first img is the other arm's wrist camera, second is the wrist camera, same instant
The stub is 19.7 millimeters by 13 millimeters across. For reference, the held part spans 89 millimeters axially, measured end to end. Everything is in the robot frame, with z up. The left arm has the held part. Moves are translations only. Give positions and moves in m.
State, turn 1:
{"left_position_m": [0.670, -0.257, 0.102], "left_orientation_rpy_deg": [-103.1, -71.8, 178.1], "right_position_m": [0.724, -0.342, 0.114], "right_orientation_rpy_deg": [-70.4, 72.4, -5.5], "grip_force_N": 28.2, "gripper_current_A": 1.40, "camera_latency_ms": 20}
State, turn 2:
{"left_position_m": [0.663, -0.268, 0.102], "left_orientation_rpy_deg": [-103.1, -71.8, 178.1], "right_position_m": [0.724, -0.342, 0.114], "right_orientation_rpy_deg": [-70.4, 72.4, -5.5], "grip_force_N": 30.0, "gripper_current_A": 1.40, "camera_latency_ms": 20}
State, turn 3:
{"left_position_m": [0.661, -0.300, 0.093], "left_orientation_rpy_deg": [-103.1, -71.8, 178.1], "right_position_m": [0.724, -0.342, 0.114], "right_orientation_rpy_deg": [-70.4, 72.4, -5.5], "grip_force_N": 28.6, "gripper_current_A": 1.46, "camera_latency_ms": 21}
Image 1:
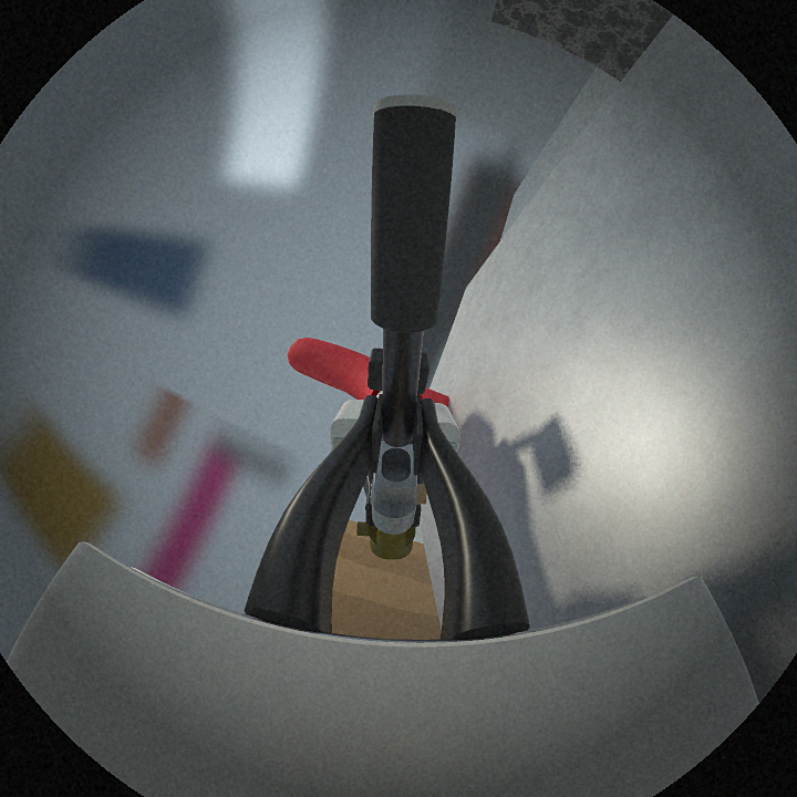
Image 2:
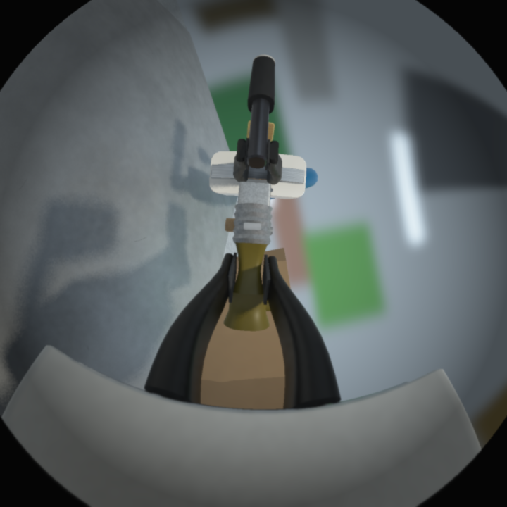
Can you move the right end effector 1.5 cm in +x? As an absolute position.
[0.739, -0.342, 0.114]
